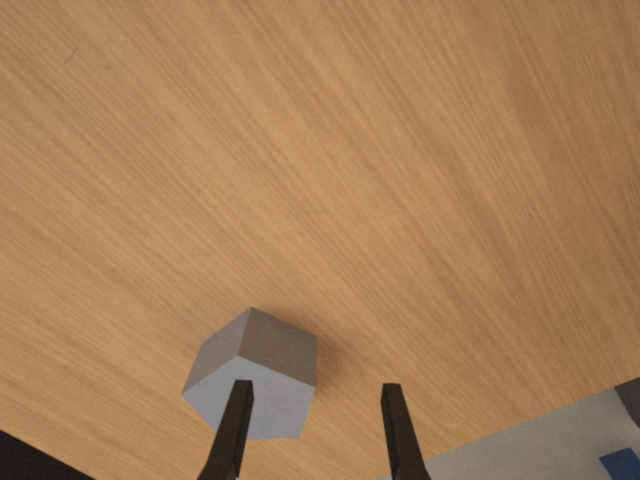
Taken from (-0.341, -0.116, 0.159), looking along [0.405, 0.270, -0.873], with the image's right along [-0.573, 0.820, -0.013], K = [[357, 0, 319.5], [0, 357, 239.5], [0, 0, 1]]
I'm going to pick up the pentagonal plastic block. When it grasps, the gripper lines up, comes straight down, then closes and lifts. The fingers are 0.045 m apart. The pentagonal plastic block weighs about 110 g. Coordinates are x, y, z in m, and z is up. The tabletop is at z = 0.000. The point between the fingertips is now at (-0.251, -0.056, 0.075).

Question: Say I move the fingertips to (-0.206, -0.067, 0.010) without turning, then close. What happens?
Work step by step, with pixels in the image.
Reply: Open fingertips: (215, 325) and (296, 327)
Their height above the table: 0.010 m
Way in: clear.
The fingers overlap it by 0.027 m from their tips.
They meet a corner or a slope.
That's too steep for friction to hold.
Answer: It slips out as the fingers close.

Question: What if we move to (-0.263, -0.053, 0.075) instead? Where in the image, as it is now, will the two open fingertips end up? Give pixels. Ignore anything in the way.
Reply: (278, 375) and (410, 378)

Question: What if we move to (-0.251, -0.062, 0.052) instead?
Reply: (249, 334) and (361, 336)

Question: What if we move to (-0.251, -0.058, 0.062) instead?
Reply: (254, 357) and (372, 359)

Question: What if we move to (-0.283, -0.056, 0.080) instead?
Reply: (301, 346) and (449, 349)
